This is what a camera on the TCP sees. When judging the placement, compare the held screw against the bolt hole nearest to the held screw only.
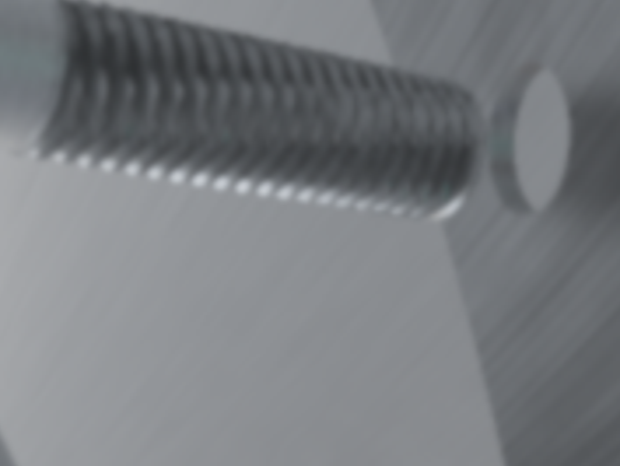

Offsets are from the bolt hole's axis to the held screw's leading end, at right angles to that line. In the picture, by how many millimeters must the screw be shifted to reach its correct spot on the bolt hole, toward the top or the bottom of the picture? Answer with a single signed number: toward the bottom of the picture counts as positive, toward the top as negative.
-2.1 mm
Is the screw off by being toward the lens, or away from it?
Away from the lens, 5.6 mm.
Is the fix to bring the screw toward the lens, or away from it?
Toward the lens, 5.6 mm.
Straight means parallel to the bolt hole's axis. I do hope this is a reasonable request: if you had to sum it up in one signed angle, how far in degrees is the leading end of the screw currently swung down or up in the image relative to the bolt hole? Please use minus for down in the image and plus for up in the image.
-6°
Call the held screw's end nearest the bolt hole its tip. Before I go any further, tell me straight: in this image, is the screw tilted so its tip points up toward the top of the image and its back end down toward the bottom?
No
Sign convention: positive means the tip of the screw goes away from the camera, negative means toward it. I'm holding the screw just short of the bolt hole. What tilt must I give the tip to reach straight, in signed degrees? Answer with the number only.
-12
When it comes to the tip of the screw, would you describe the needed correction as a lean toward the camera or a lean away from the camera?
Toward
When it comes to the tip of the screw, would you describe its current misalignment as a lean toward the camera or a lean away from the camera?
Away
